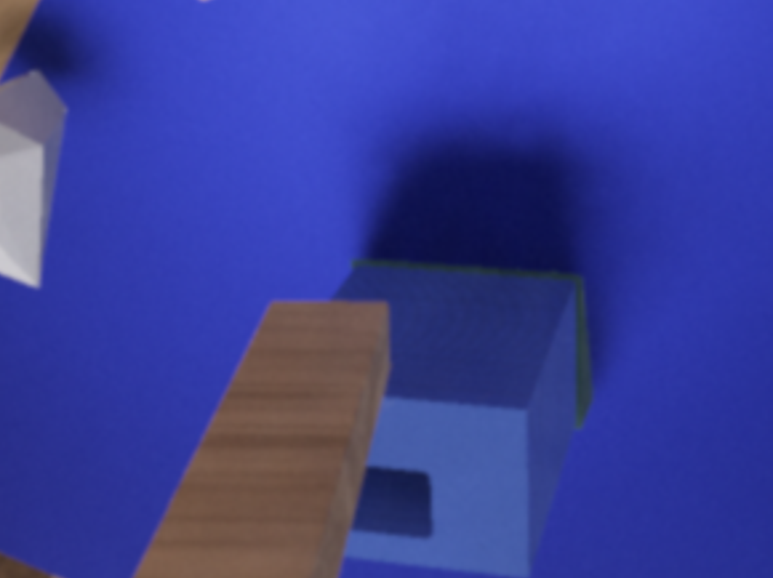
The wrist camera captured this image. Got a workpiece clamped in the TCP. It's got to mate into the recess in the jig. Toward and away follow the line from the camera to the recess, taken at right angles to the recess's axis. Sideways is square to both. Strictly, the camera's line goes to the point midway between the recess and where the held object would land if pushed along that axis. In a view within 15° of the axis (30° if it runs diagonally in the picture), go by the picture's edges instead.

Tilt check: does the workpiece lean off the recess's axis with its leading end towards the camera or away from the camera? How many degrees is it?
8° away
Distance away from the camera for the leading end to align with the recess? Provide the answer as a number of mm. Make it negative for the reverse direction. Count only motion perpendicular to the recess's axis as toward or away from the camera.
28
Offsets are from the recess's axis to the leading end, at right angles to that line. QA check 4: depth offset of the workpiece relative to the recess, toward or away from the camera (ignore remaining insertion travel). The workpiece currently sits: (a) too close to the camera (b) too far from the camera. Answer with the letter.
a
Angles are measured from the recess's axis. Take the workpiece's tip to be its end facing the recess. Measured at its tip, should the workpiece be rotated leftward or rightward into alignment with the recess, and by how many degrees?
Rightward, 8°
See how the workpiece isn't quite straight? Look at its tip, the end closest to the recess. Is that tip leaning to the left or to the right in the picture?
Left
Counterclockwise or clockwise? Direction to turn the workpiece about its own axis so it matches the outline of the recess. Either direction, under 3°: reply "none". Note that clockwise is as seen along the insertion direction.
none
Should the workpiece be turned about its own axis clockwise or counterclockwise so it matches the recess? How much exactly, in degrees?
1° counterclockwise
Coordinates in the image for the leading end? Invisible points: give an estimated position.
(331, 334)
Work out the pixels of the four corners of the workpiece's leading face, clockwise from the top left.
(276, 302), (384, 304), (385, 365), (278, 363)
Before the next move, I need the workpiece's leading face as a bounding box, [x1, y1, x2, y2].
[276, 302, 385, 365]
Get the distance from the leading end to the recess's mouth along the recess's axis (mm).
10
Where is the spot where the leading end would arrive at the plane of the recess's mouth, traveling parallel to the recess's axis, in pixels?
(353, 303)
